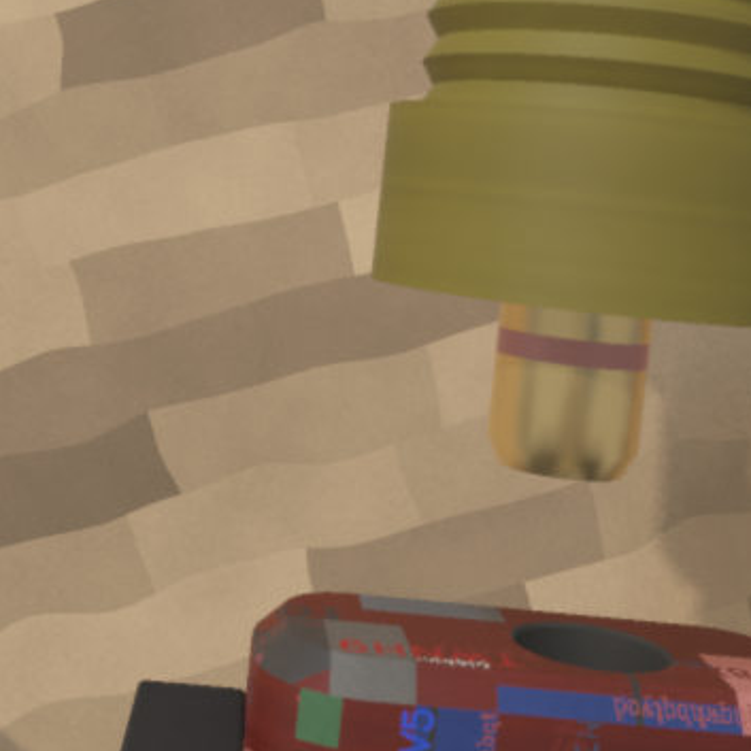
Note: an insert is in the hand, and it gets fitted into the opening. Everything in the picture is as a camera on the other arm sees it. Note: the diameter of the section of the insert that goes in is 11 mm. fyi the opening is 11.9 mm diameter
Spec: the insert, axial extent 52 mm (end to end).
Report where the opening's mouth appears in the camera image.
(591,646)
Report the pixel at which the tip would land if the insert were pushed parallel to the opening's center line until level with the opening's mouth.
(537,665)
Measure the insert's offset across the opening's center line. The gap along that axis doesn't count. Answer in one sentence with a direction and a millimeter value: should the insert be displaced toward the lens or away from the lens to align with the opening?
It should be displaced 8 mm away from the lens.
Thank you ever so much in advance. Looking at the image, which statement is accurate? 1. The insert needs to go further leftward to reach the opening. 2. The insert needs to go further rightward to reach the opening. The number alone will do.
2
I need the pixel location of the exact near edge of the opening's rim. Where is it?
(590,667)
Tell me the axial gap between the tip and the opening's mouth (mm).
15 mm
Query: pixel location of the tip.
(559,468)
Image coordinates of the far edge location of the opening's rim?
(592,626)
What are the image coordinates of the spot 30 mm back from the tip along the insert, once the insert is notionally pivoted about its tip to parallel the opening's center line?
(604,59)
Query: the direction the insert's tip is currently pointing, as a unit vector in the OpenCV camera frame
[-0.11, 0.99, 0.02]
